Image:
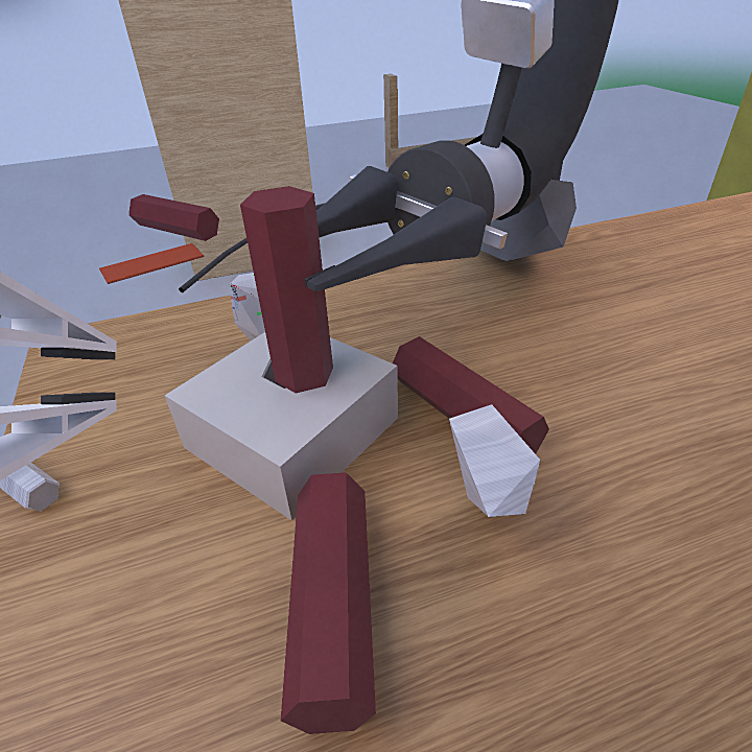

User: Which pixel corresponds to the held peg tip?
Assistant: (304, 374)
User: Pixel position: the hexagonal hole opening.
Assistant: (292, 368)
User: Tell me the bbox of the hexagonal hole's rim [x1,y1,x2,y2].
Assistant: [264, 352, 319, 386]
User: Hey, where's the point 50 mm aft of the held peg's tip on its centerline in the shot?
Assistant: (293, 302)
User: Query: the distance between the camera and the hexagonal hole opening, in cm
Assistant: 33.0 cm
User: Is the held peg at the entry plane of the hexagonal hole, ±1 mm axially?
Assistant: Yes
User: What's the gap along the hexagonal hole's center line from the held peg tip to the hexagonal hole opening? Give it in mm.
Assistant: 0.1 mm
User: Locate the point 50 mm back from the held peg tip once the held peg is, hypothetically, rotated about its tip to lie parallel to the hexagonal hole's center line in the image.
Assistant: (293, 302)
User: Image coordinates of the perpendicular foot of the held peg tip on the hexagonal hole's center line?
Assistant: (292, 368)
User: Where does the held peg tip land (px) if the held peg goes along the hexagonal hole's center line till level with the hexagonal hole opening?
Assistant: (304, 374)
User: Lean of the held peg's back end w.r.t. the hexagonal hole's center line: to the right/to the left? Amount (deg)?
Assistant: 0°
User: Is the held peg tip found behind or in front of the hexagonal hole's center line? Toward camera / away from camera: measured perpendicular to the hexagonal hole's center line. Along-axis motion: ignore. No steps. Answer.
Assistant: In front
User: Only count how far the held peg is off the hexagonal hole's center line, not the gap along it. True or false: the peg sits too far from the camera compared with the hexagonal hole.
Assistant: False
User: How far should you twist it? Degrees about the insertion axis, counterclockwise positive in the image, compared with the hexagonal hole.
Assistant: +4
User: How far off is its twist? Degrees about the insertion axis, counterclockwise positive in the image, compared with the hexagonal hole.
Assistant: -4
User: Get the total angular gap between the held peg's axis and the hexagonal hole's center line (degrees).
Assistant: 0°
